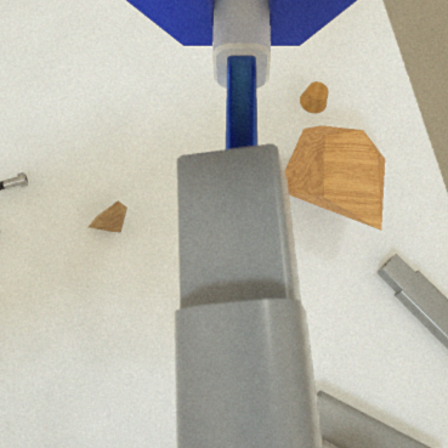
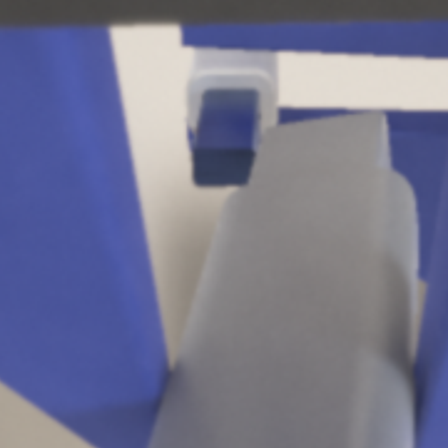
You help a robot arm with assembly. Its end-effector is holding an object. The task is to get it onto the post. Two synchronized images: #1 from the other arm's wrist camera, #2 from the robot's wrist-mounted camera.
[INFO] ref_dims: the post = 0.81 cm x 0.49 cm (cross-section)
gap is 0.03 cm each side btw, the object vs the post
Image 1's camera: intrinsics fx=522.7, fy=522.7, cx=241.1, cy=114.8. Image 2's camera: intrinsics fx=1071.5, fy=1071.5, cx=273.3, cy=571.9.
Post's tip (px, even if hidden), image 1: (241, 200)
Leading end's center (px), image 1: (236, 169)
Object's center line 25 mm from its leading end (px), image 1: (253, 398)
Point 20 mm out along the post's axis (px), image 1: (241, 349)
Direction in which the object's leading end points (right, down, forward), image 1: [-0.07, -0.90, 0.43]
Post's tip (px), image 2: (224, 167)
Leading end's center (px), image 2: (329, 164)
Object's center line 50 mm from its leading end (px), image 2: (289, 407)
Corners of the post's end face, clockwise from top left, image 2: (190, 148), (256, 147), (257, 186), (192, 187)
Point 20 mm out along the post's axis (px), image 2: (216, 234)
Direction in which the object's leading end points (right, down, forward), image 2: [0.11, -0.70, 0.70]
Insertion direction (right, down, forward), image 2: [0.01, -0.65, 0.76]
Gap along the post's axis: 1.2 mm
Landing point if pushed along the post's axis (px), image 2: (329, 161)
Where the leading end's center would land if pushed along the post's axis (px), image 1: (236, 161)
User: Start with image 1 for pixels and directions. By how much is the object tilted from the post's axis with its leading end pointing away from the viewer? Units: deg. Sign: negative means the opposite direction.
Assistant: -6
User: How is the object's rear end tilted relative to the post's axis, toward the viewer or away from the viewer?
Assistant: Away
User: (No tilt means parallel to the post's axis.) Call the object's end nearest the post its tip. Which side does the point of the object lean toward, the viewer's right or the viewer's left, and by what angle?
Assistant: The viewer's left, 4°
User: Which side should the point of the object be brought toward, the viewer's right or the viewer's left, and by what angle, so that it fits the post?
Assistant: The viewer's right, 4°
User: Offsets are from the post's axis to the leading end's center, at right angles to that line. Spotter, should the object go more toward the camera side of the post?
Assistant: No
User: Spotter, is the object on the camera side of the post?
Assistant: Yes
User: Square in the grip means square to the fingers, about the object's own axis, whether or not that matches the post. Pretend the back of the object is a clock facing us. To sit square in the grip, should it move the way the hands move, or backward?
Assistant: It should move the way the hands move, 10°.
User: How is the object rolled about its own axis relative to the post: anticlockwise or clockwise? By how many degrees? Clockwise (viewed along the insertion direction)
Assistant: Anticlockwise, 10 deg
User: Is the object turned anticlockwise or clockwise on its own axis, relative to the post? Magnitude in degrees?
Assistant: Anticlockwise, 10 deg
